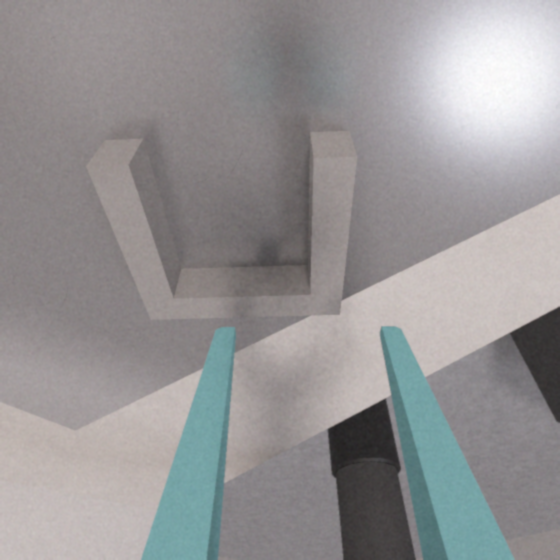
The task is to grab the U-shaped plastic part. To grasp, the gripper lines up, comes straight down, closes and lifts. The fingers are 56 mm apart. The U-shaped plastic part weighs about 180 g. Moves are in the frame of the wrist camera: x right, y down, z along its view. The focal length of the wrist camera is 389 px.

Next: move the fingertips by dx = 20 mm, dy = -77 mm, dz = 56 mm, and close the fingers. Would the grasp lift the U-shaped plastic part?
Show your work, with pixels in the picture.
Open fingertips: [285, 171] and [390, 170]
Their height above the table: 16 mm
Way in: clear.
The fingers overlap it by 13 mm from their tips.
Width at the pads: 20 mm
Once gripped, the pads press on it head-on.
Weight: about 180 g
Center of mass: [239, 254], 78 mm horizontally from the middle of where it's gripped
The pads can hold that.
Answer: Yes

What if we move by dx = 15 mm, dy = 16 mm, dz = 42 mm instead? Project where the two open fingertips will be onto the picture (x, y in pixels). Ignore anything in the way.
[274, 351] and [387, 350]

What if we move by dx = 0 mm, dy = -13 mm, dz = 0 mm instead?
[235, 297] and [380, 296]
